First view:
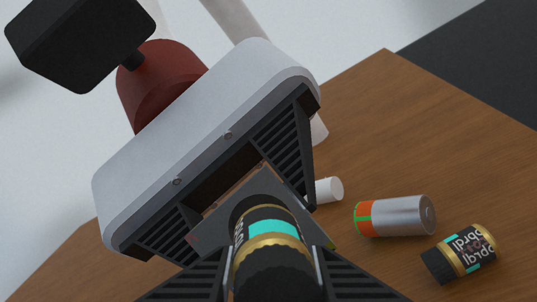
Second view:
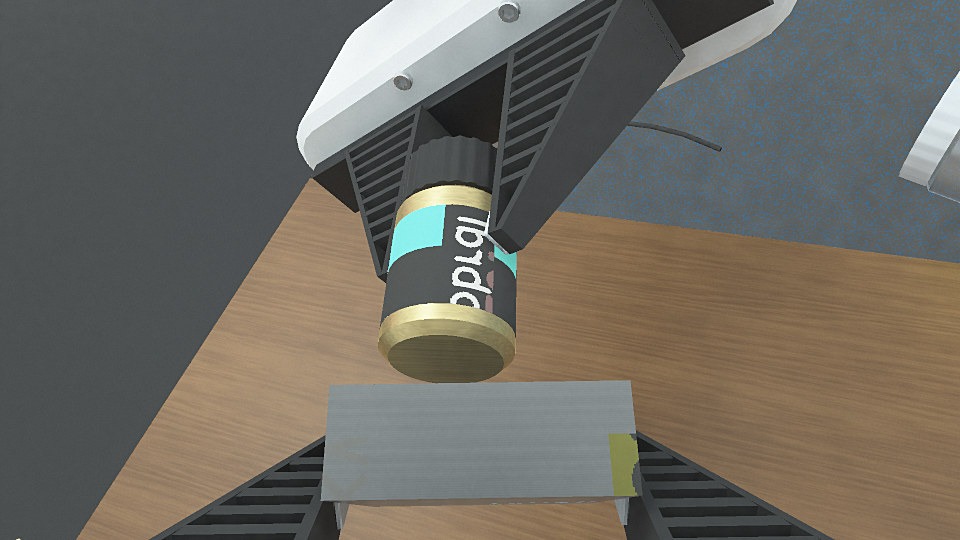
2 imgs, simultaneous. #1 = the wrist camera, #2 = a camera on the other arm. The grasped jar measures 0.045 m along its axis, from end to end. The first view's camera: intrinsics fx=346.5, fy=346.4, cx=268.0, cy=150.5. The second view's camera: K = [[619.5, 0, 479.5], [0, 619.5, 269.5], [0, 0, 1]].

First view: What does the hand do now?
Tilt the grasped jar's back end 5° to the left and 11° toward the top of the picture, pivoting on its leading end. Shift the grasped jar 2.3 mm to the left. Then slide it straight in.

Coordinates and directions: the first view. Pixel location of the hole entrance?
(261, 226)

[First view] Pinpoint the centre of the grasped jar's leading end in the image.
(266, 232)

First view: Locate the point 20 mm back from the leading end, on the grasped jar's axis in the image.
(271, 258)

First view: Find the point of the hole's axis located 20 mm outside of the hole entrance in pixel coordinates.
(259, 240)

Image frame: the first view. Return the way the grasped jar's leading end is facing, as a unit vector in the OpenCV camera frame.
[-0.08, -0.20, 0.98]

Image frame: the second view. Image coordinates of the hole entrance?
(453, 403)

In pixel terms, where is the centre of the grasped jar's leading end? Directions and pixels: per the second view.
(445, 361)

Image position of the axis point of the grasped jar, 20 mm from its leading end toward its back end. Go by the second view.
(453, 269)

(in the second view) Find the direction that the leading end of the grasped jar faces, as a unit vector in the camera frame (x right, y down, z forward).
[-0.04, 0.84, -0.55]

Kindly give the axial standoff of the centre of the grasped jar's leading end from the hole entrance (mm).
7.9

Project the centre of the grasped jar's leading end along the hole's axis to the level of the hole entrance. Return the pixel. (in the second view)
(445, 405)

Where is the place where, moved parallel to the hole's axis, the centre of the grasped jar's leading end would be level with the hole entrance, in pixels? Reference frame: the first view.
(266, 227)
